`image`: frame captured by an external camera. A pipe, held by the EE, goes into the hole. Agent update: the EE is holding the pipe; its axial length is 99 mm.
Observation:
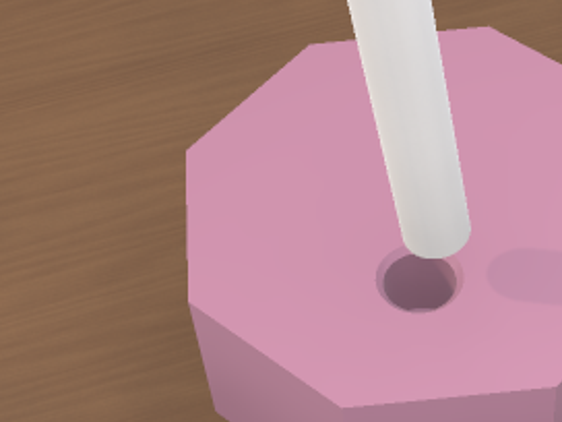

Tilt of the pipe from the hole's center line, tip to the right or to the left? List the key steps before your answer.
Tip at [436, 231]
50 mm back along its center line: [396, 34]
If it were straight, that would be at [431, 28]
The difference has a component of 35.0 px to the left
At about 6.43 px/mm, that's 35.0 / 6.43 = 5.4 mm
Its tail end leans asin(5.4 / 50) = 6° that way, so its tip points to the right
=> Right

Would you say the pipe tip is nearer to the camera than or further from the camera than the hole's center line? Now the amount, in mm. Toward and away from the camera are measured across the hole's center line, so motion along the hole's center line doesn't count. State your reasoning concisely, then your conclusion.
Tip at [436, 231], hole at [419, 277]
Gap along the axis ≈ 10.4 mm
Pushed straight in, it lands at [437, 266]
Its miss has a component of 10.3 px further from the camera
Scale that way ≈ 4.24 px/mm
Offset = 10.3 / 4.24 = 2.4 mm
=> 2.4 mm further

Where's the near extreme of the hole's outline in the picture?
[420, 307]

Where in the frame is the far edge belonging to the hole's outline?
[418, 248]

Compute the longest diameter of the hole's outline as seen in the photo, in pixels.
74

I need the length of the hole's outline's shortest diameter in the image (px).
58

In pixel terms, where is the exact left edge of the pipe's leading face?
[402, 235]

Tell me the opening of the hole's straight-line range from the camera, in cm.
28.7 cm
